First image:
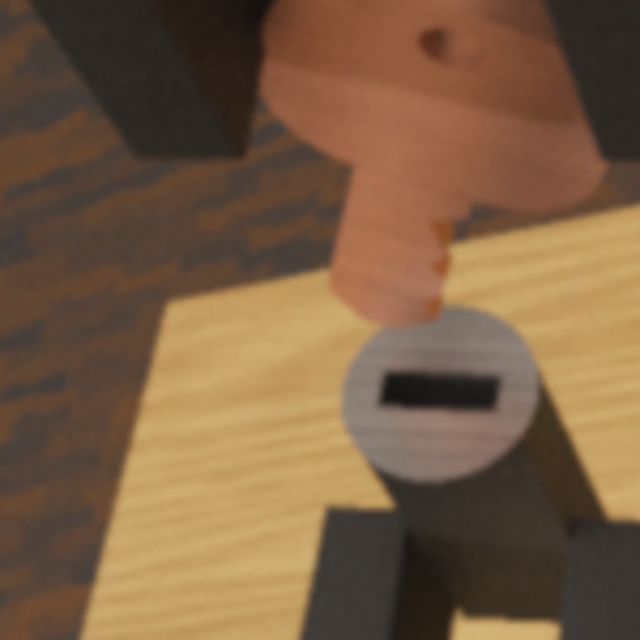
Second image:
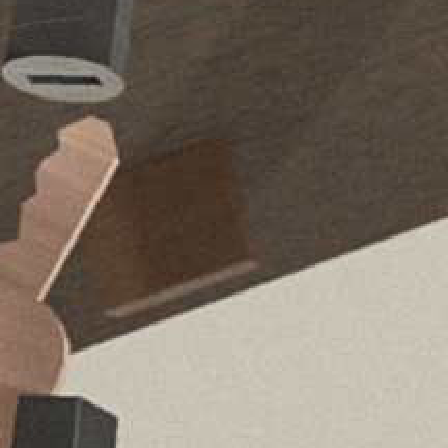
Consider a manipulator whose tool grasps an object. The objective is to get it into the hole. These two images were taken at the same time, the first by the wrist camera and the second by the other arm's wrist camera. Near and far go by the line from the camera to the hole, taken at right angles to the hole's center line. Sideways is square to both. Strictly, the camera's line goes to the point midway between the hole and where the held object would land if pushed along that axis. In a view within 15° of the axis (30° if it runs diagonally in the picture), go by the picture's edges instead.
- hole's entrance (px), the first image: (440, 391)
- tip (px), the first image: (381, 310)
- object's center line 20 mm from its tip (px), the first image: (420, 170)
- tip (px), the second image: (101, 123)
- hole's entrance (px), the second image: (63, 79)
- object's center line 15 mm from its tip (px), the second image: (35, 239)
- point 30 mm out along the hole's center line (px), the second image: (26, 342)
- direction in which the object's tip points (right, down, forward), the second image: [0.40, -0.85, 0.34]
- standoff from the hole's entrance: 4 mm
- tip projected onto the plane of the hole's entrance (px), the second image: (105, 93)
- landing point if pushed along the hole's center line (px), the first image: (395, 336)
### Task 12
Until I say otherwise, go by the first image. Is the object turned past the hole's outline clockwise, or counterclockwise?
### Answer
clockwise
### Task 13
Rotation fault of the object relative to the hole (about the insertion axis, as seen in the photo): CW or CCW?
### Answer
CW
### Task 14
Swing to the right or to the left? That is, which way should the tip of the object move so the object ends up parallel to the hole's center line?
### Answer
right
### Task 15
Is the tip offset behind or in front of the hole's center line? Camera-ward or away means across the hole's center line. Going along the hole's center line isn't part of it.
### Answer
behind
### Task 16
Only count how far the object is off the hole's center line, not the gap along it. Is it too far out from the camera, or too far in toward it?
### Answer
Too far out from the camera, 5 mm.
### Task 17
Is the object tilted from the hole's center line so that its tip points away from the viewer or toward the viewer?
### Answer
away
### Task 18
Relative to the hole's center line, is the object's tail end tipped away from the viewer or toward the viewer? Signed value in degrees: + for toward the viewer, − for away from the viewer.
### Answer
13
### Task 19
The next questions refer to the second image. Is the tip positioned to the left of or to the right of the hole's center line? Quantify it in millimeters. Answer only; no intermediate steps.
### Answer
right, 5 mm
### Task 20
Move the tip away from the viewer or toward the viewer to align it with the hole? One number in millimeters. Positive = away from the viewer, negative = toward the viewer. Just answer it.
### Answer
-3
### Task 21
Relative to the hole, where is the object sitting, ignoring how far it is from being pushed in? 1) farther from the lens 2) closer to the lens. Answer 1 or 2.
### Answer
1
